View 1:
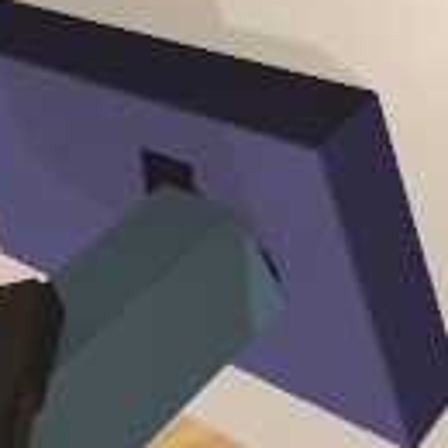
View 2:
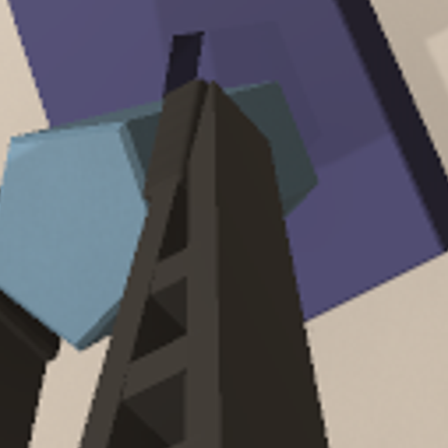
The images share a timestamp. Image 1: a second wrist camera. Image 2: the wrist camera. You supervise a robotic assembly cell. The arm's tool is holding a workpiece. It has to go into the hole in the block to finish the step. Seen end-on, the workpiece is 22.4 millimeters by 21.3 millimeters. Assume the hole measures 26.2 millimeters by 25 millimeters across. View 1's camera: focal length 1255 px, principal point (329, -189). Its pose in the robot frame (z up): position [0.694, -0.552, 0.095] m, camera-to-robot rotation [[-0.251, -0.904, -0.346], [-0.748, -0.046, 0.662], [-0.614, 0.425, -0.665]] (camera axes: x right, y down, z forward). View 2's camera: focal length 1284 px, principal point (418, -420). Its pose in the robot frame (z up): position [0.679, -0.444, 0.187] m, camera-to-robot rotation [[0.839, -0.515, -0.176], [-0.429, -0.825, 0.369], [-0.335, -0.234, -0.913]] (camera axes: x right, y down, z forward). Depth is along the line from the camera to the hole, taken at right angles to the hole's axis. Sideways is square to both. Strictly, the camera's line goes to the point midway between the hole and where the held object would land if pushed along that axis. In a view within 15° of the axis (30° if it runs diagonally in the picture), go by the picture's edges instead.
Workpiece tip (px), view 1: (222, 253)
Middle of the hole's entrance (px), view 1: (203, 226)
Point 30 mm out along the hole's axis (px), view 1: (33, 387)
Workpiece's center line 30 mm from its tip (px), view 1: (44, 415)
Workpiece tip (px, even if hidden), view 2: (241, 161)
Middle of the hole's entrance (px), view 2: (231, 112)
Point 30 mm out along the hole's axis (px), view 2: (112, 149)
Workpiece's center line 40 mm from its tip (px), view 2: (81, 223)
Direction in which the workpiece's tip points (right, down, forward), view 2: [0.29, 0.26, 0.92]
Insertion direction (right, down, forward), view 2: [0.34, 0.23, 0.91]
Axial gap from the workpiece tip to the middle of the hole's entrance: 2.9 mm
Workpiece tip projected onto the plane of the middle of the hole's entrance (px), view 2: (250, 157)
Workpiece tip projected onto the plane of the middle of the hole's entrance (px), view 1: (236, 238)
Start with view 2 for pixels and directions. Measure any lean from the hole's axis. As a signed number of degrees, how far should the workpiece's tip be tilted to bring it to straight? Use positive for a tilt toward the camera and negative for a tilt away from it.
+2.7°
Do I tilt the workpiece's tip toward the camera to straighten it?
Yes.
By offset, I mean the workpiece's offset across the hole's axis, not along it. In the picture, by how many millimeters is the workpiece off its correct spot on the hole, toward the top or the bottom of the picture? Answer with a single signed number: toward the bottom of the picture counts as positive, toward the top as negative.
+6.4 mm
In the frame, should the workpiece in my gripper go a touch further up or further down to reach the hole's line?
up
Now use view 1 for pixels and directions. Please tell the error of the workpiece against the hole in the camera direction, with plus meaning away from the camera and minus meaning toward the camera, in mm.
-5.0 mm
